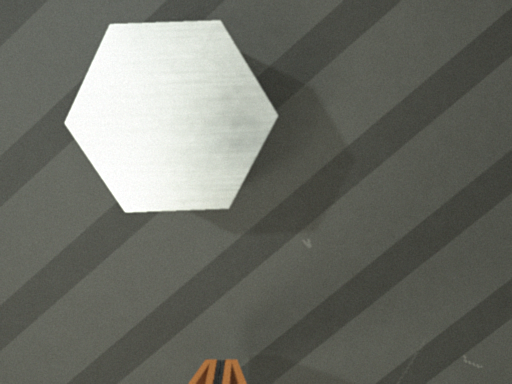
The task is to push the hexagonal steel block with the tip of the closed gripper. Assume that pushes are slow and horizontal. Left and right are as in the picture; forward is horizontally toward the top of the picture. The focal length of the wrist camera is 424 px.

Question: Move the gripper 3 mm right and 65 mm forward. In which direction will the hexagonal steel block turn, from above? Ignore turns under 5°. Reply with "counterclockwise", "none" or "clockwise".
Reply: counterclockwise
